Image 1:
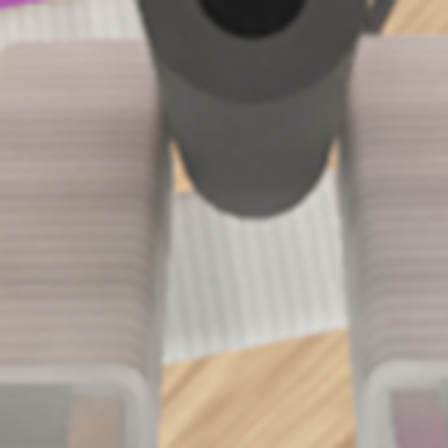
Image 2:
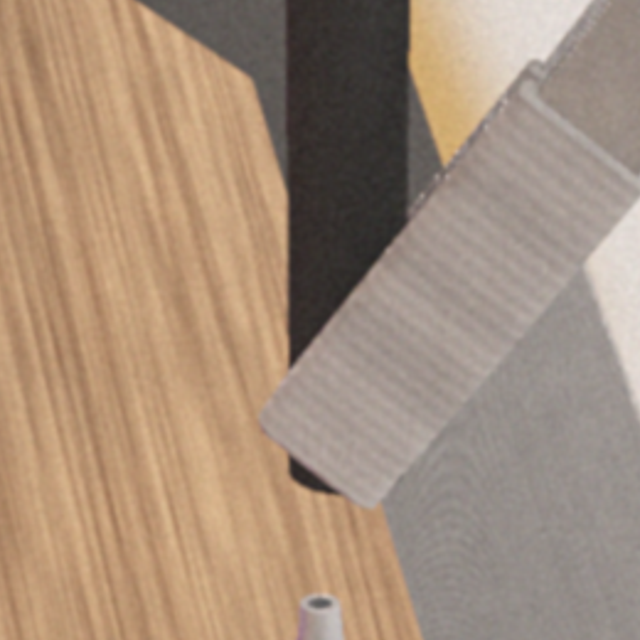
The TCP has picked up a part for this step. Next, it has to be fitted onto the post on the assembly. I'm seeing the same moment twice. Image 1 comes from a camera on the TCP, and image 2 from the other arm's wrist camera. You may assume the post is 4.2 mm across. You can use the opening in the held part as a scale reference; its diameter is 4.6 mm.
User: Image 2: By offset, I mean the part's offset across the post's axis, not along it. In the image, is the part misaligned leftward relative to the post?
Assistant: No
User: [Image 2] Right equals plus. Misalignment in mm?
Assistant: 2.1 mm
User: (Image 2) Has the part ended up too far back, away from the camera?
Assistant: No
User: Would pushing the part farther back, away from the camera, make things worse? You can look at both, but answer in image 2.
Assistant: No
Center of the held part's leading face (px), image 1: (254, 136)
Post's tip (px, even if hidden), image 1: (265, 123)
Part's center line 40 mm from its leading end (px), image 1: (253, 13)
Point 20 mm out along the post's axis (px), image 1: (267, 75)
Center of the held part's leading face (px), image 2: (346, 474)
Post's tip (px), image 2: (320, 603)
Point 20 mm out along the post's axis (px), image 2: (320, 372)
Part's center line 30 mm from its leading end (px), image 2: (347, 97)
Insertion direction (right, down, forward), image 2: [0.00, 0.97, 0.25]
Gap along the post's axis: 11.8 mm
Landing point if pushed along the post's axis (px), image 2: (345, 609)
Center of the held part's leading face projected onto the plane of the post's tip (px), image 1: (254, 160)
